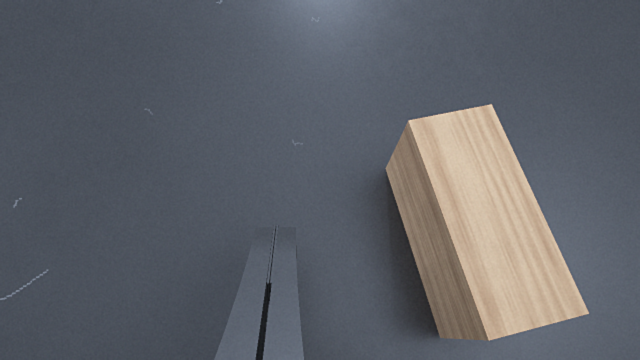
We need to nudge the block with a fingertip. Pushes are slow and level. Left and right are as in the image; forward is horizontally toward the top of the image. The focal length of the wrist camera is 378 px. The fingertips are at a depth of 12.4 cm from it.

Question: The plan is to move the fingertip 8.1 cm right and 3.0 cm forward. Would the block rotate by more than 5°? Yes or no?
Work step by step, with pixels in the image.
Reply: The push goes from (276, 234) to (502, 153).
In the image, it goes mostly right.
The center of mass is at (465, 225). Projected to the push's height, it's at (472, 220).
The push's line passes above the center of mass.
Pushing right, above the center of mass, turns it clockwise.
Answer: Yes
